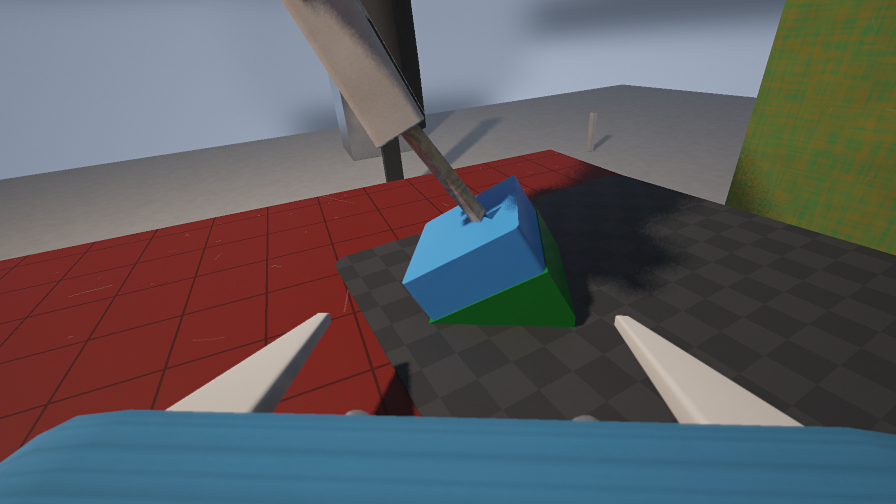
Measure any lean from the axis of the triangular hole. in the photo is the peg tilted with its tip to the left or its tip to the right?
right
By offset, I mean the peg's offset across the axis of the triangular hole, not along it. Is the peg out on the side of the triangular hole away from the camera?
Yes
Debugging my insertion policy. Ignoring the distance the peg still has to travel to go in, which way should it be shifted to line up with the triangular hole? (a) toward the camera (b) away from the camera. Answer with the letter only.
a
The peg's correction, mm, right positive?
5.8 mm
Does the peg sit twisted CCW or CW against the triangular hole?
It sits twisted 10° CCW.
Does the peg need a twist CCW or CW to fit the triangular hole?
It needs a 10° twist CW.
